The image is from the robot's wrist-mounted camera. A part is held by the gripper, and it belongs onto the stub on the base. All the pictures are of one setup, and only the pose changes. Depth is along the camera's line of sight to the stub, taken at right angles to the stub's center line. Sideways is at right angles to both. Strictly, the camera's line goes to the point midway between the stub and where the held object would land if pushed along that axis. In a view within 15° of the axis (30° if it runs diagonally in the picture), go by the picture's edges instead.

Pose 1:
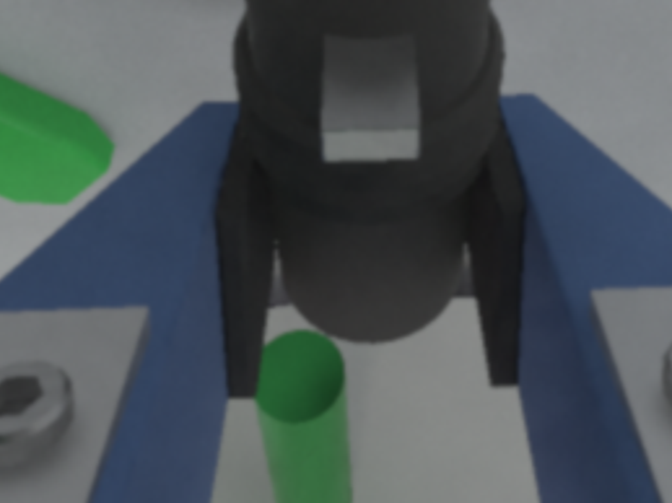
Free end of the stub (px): (298, 374)

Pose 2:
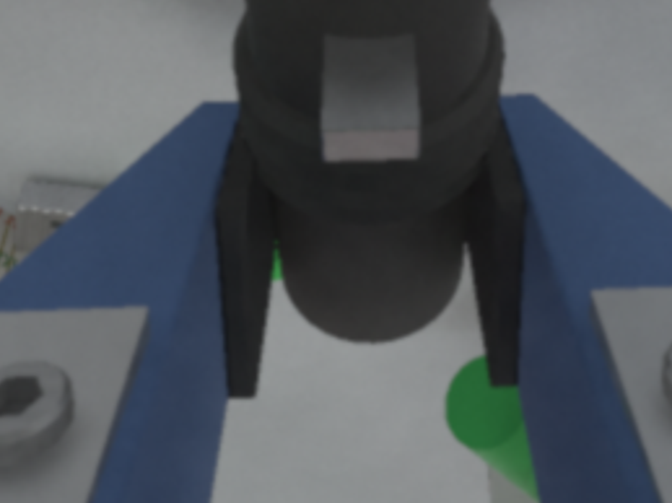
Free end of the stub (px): (485, 400)

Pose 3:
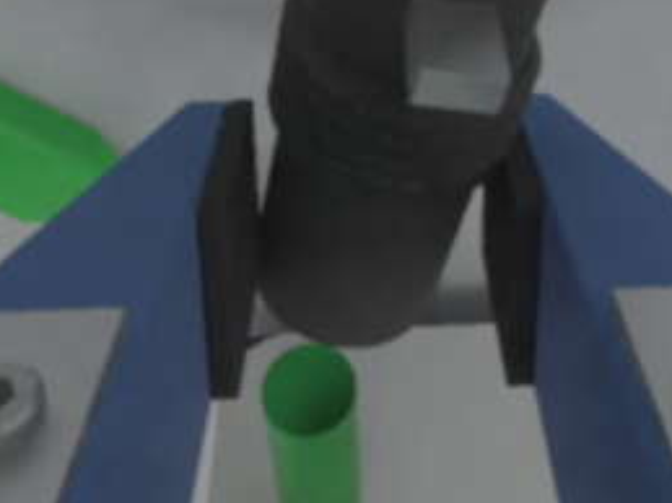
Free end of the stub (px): (308, 388)

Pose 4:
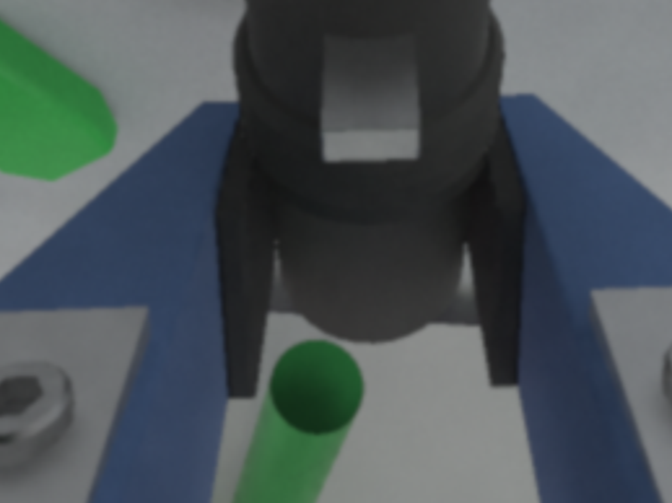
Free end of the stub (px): (317, 385)

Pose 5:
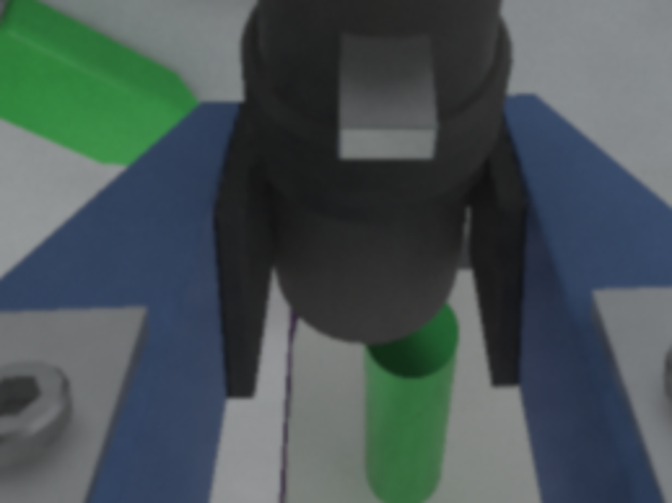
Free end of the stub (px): (411, 330)

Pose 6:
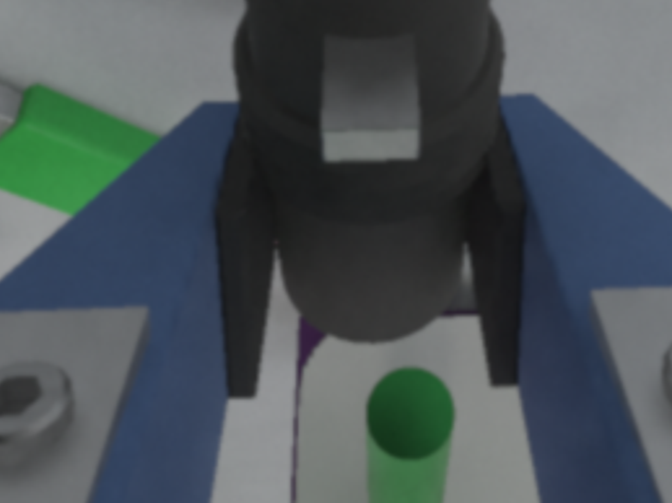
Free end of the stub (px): (410, 412)

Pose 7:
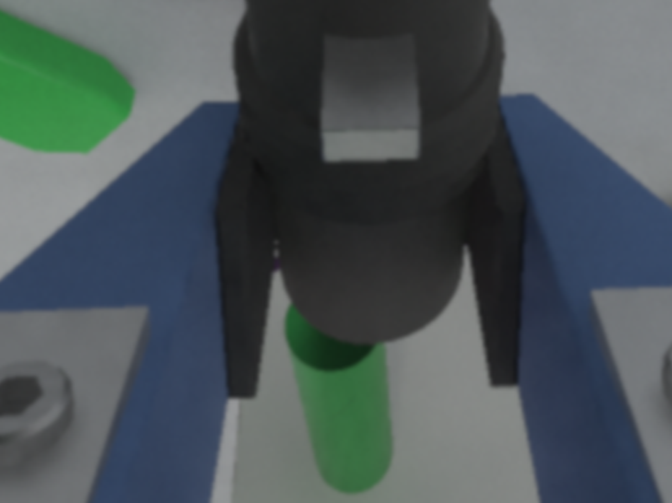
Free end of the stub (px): (333, 321)

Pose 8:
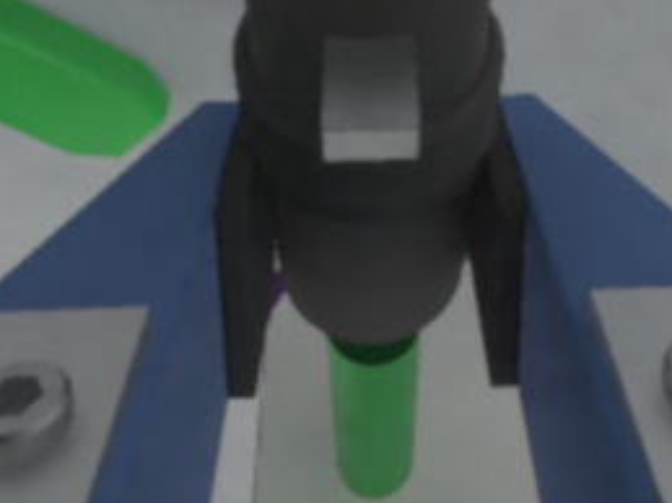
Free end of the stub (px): (373, 318)
